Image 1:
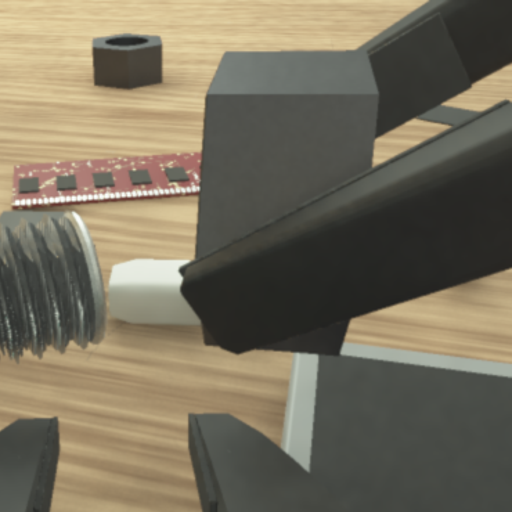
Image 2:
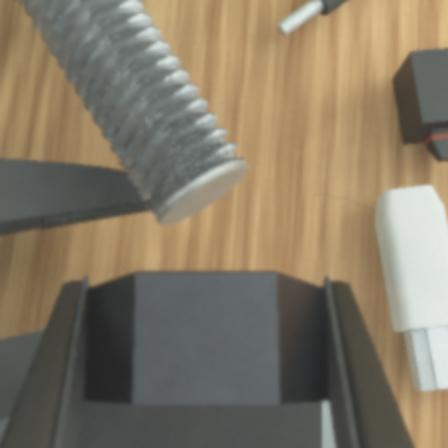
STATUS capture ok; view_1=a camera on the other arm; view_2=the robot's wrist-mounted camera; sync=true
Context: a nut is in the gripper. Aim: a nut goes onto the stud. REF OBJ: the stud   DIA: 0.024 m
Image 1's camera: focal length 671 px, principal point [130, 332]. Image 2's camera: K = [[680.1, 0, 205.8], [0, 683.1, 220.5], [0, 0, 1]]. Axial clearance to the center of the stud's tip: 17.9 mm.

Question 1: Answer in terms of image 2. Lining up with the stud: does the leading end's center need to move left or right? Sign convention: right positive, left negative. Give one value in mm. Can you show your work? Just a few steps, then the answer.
Leading end at [206, 287], stud at [204, 197]
Gap along the axis ≈ 17.9 mm
Pushed straight on, it lands at [156, 206]
Its miss has a component of 45.8 px left
Scale that way ≈ 4.96 px/mm
Offset = 45.8 / 4.96 = 9.2 mm
Answer: 9.2
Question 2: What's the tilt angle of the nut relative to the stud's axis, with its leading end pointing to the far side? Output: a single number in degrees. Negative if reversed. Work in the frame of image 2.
5
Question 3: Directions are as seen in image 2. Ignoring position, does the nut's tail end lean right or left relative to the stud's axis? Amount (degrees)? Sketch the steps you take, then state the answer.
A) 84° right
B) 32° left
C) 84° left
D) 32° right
Leading end at [206, 287]
20 mm back along its center line: [206, 399]
If it were straight, that would be at [265, 381]
The difference has a component of 58.5 px left
At about 5.58 px/mm, that's 58.5 / 5.58 = 10.5 mm
Its tail end leans asin(10.5 / 20) = 32° that way, so its leading end points right
Answer: B
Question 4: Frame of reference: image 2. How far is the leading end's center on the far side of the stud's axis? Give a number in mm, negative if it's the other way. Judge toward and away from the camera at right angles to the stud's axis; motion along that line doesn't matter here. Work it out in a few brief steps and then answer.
Image 2: leading end at [206, 287], stud at [204, 197]
Image 1: leading end at [213, 201], stud at [87, 277]
Let g be the gap along the axis, d the offset away from image 2's camera, and s the offset to the right in image 2
s ≈ -9.2 mm
In image 2 it looks 14.2 mm out along the axis: 0.98 g + 0.2 d + 0.01 s = 14.2
In image 1 it looks -7.6 mm across the axis (down is positive): 0.8 d - 0.6 s = -7.6
Solving: g = 17.9 mm, d = -16.4 mm
Answer: -16.4
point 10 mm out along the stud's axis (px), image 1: [141, 266]
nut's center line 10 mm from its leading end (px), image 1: [280, 203]
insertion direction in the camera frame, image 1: [-0.94, 0.21, -0.26]
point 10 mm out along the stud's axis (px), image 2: [229, 236]
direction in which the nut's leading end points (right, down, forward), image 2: [0.00, -0.97, 0.23]
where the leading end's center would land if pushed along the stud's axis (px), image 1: [101, 221]
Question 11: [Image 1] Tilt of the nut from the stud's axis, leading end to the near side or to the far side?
far side
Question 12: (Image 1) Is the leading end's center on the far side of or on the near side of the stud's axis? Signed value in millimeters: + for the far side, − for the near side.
-16.9
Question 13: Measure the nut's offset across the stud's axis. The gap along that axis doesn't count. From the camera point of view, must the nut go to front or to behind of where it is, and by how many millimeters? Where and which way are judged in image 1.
To behind, 16.9 mm
